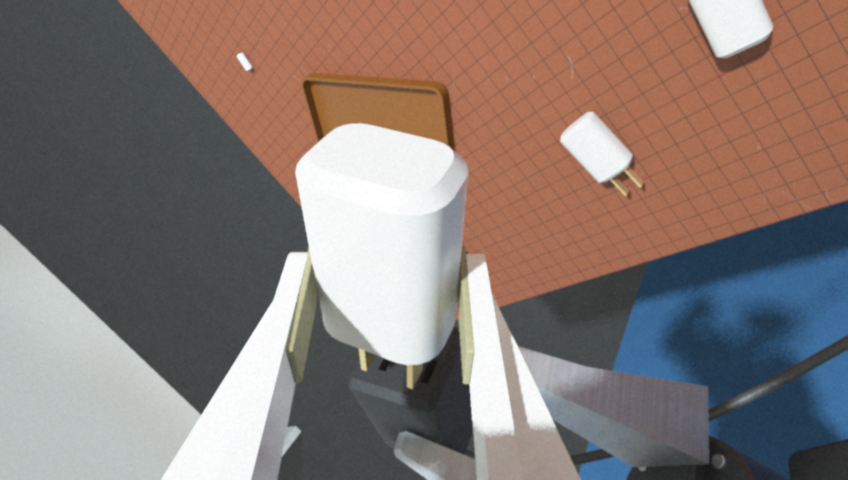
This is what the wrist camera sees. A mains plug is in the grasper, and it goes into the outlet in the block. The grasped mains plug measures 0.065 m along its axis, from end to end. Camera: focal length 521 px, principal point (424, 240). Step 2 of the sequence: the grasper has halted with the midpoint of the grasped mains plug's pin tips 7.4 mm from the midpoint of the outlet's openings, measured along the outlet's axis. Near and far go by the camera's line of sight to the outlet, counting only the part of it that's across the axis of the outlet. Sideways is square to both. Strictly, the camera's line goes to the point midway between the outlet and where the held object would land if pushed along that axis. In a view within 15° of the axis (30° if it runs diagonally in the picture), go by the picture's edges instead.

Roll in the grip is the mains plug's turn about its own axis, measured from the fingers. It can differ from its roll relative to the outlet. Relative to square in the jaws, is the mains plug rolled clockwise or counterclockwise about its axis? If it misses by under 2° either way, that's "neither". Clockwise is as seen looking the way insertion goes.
clockwise

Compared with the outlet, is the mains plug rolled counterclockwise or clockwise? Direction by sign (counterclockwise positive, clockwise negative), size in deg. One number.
+1

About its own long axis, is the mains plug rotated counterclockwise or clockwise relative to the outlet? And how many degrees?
counterclockwise, 1°

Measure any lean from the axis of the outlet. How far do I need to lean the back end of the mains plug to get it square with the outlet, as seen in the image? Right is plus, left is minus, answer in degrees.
-13°

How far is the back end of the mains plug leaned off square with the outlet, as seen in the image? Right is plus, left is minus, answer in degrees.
13°

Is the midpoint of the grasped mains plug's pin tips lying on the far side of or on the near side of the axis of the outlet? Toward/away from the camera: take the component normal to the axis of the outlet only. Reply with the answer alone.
near side

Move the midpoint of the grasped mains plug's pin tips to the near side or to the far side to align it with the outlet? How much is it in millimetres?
far side, 4 mm

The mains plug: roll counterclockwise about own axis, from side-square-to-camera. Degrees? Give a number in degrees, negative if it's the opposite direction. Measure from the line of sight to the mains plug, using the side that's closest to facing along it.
-28

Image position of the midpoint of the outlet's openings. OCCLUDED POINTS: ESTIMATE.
(407, 365)

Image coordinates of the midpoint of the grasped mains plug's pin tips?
(392, 369)

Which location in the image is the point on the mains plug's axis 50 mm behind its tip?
(385, 220)

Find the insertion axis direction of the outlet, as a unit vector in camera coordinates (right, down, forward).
[0.21, 0.68, 0.70]

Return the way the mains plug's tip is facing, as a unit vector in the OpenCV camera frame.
[-0.01, 0.74, 0.68]

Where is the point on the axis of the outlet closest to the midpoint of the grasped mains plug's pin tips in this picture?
(401, 350)

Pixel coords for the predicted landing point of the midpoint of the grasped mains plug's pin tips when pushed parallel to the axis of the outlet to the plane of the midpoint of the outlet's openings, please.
(399, 384)

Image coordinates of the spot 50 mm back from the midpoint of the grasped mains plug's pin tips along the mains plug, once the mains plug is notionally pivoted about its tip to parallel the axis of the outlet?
(323, 235)
